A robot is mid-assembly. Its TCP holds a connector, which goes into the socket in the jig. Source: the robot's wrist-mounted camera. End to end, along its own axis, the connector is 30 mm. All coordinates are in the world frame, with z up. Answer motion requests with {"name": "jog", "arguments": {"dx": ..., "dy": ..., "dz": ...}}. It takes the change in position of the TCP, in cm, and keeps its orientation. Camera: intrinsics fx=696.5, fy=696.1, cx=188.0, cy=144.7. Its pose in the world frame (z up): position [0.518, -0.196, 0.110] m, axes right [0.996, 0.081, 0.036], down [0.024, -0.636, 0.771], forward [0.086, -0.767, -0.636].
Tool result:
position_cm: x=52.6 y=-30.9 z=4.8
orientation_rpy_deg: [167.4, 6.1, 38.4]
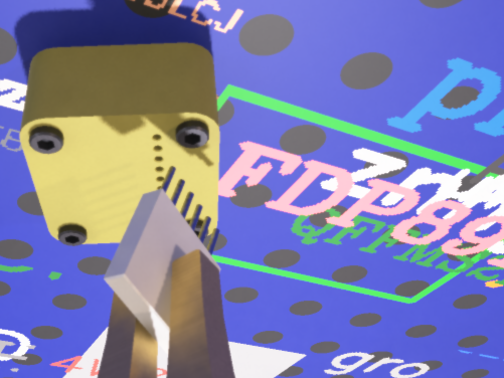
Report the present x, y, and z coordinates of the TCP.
x=52.6 y=-30.9 z=4.8
